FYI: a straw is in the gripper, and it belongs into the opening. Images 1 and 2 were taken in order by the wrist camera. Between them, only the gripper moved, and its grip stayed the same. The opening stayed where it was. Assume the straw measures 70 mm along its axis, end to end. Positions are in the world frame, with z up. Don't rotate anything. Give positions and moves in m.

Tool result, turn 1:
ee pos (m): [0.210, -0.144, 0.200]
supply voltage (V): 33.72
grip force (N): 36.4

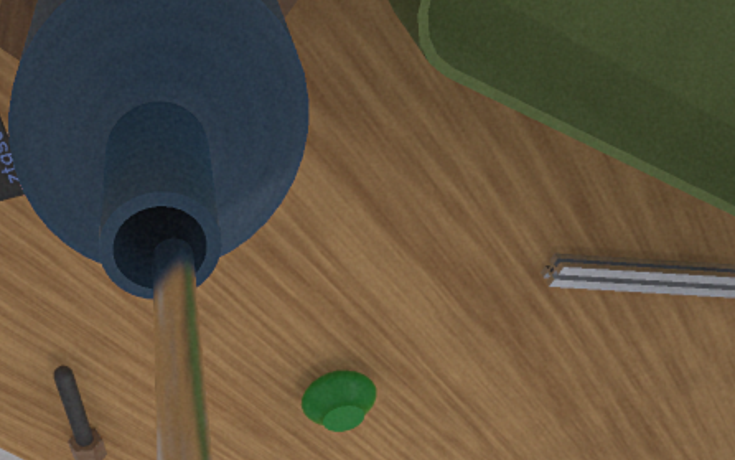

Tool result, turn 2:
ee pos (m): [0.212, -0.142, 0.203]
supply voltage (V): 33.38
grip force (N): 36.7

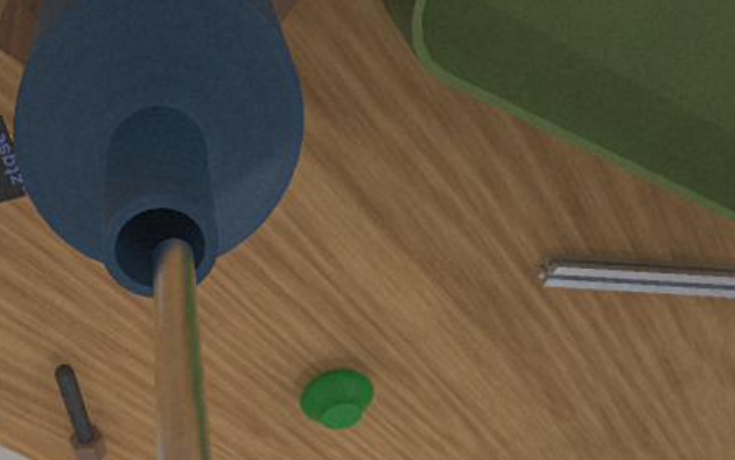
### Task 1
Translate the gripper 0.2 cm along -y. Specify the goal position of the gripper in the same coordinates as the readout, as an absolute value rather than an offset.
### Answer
[0.212, -0.144, 0.203]
